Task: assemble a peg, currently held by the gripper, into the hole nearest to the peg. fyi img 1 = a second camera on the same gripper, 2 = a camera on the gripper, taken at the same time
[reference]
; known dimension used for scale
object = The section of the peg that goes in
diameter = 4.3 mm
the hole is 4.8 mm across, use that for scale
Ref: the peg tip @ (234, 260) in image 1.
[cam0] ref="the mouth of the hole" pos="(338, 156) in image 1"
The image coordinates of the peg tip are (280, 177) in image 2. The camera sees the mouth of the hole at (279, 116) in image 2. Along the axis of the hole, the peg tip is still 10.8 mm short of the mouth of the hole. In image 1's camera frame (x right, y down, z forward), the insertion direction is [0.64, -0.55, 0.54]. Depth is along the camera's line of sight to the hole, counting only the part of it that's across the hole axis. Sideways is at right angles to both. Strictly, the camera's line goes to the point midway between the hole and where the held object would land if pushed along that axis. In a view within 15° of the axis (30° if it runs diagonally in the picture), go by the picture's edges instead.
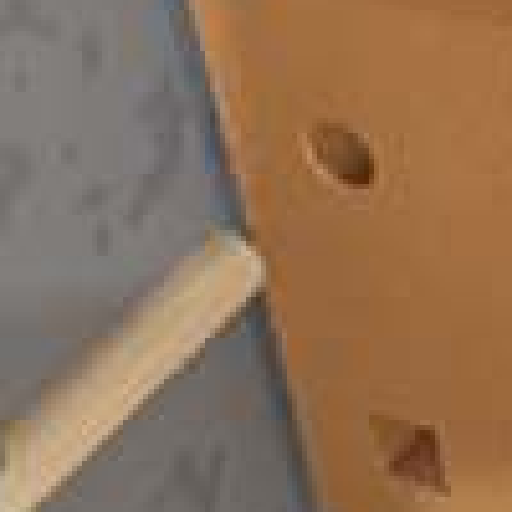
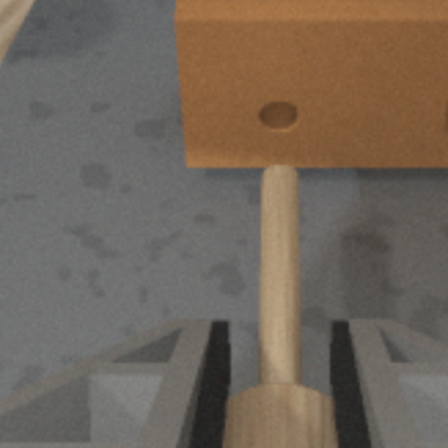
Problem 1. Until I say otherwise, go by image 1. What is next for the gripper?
It's lined up and straight, so push it straight in.
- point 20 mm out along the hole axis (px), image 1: (137, 349)
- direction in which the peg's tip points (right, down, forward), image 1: [0.64, -0.55, 0.54]
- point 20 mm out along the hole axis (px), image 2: (279, 236)
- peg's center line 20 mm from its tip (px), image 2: (280, 313)
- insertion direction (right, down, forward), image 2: [0.00, -0.70, 0.71]
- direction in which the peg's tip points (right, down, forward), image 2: [0.00, -0.70, 0.71]
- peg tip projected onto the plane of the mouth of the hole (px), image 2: (280, 116)
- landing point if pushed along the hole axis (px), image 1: (340, 158)
